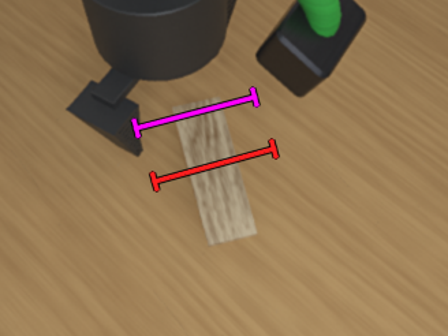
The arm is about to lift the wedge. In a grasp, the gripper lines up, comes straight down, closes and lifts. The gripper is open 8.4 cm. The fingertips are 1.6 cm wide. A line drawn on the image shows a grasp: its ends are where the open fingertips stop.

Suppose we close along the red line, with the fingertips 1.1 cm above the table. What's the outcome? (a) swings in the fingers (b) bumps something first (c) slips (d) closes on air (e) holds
e
